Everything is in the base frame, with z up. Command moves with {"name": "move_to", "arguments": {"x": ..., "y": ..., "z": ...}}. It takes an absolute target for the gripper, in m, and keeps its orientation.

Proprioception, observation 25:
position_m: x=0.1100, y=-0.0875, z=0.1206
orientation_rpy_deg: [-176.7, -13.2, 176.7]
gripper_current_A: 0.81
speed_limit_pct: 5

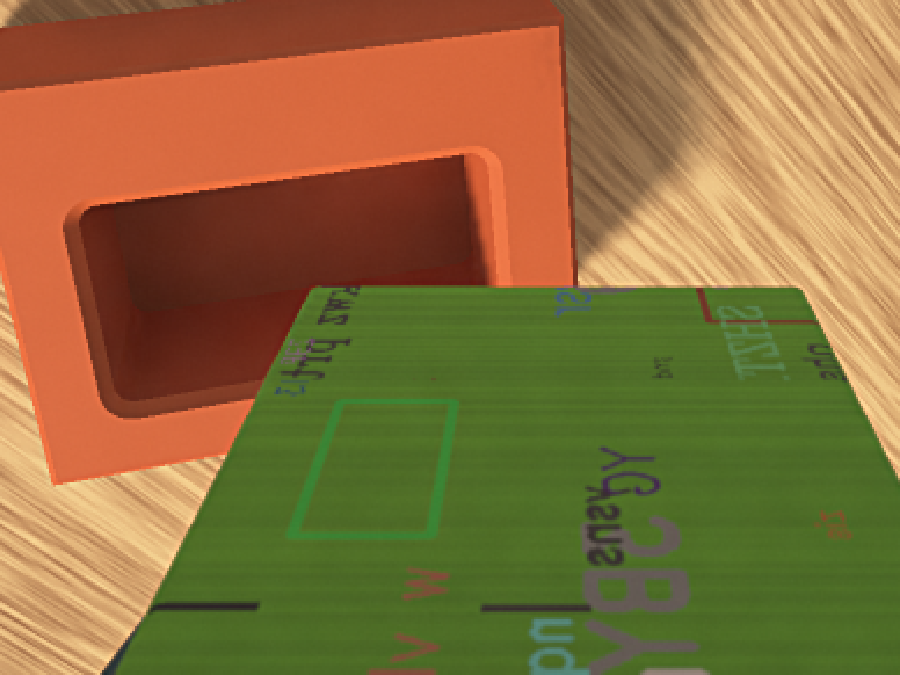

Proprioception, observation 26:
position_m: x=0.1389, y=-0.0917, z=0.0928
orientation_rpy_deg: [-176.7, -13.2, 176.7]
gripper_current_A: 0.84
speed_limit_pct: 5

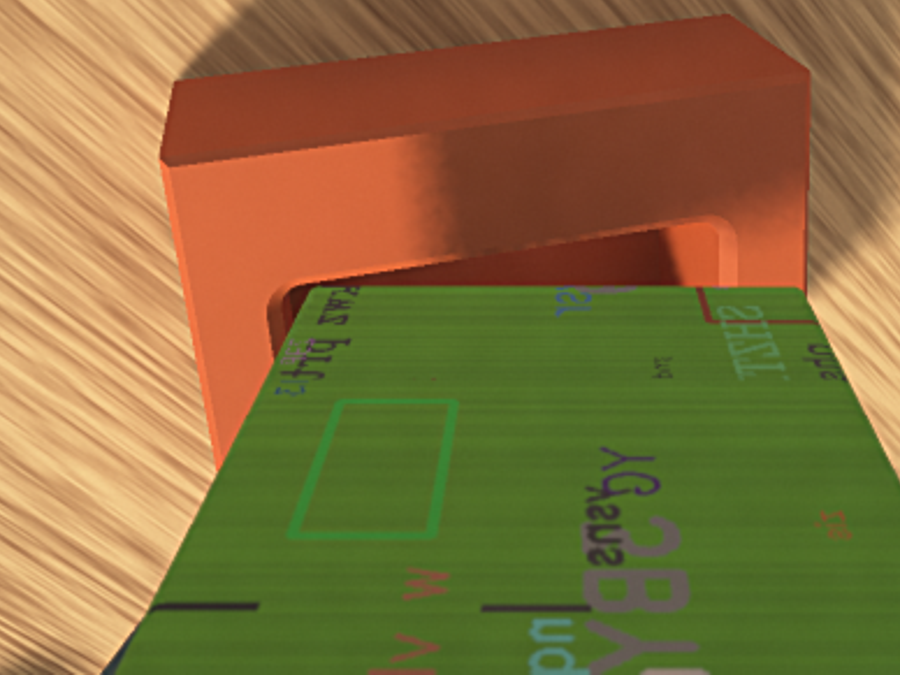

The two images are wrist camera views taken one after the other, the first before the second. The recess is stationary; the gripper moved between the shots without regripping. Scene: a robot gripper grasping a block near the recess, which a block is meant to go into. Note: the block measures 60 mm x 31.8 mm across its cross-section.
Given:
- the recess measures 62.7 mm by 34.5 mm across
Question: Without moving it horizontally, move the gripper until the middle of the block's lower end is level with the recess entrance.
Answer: {"name": "move_to", "arguments": {"x": 0.1389, "y": -0.0917, "z": 0.0700}}

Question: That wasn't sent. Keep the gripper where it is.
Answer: {"name": "move_to", "arguments": {"x": 0.1389, "y": -0.0917, "z": 0.0928}}

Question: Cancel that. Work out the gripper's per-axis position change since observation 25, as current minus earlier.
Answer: x=0.0289, y=-0.0042, z=-0.0278

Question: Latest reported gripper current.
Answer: 0.84 A
